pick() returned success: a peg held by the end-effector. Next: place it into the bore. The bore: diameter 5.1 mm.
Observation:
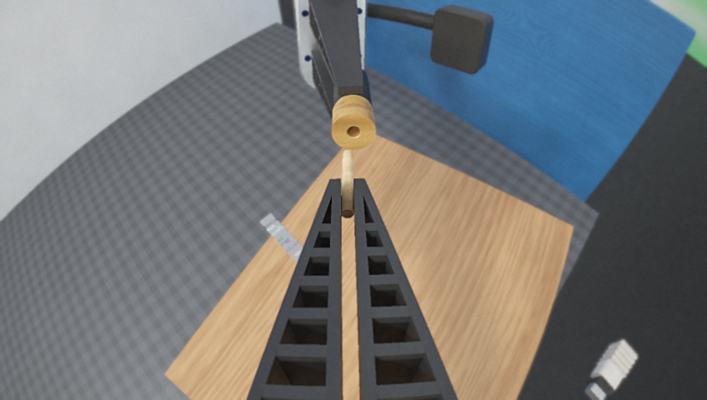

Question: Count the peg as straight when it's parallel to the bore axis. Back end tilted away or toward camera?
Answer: toward

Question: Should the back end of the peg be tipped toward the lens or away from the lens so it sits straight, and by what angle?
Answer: Away from the lens, 2°

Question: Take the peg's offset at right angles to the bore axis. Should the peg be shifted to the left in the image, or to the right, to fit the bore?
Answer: It should be shifted to the right.

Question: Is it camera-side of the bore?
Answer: No.

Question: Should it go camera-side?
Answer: Yes.

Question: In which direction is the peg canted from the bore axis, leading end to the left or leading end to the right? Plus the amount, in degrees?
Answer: Right, 1°

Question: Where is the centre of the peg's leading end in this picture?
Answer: (348, 154)

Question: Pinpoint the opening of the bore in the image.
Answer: (353, 132)

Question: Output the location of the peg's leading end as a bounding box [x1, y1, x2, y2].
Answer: [343, 150, 353, 158]

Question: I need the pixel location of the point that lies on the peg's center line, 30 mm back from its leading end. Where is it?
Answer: (347, 204)

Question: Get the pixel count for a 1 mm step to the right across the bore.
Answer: 2.5

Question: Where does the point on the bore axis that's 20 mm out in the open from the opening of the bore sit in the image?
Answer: (355, 163)

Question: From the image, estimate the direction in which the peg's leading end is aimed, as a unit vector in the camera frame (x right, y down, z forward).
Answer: [0.00, -0.66, 0.75]

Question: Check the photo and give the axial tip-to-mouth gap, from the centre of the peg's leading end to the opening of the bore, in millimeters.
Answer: 0.2 mm

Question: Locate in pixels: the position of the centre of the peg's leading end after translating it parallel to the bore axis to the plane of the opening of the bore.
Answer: (348, 153)
